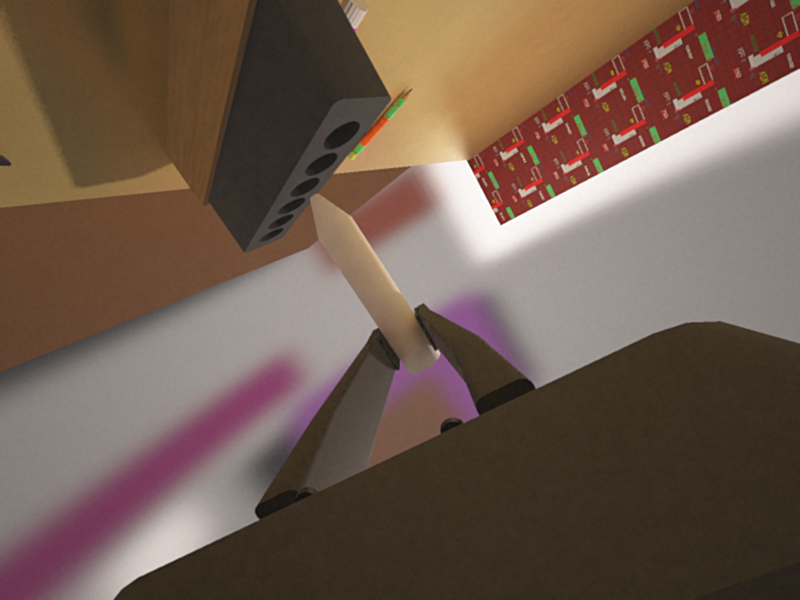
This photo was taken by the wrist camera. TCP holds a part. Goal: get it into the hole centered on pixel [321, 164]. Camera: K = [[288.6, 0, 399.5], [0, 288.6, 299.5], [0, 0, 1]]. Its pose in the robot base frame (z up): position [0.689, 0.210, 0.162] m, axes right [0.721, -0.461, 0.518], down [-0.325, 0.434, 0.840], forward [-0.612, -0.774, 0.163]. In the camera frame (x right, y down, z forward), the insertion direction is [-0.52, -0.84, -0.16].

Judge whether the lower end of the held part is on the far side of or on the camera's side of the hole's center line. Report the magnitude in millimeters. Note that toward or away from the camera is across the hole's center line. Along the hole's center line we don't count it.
21.6 mm to the camera's side

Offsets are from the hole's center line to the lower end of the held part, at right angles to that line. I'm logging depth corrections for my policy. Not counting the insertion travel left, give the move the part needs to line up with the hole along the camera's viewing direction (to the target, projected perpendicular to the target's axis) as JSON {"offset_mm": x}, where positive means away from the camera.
{"offset_mm": 21.6}

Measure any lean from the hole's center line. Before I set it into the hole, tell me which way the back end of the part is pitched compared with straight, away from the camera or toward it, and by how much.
Toward the camera by 2°

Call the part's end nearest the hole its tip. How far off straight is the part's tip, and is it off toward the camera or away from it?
2°, away from the camera

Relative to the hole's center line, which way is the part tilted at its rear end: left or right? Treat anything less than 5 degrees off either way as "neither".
neither

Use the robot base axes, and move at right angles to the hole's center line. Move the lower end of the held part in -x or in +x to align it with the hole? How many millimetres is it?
3.9 mm -x

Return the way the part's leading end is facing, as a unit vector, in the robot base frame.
[-0.04, -0.01, -1.00]

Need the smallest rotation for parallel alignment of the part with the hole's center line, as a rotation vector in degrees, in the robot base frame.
[0, -2, 0]
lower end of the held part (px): x=314, y=196
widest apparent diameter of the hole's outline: 38 px
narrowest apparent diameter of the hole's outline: 14 px
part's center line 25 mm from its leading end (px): x=341, y=237
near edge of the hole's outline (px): x=318, y=158
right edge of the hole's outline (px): x=337, y=155
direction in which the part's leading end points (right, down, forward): [-0.54, -0.83, -0.13]
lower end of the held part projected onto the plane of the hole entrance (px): x=293, y=163
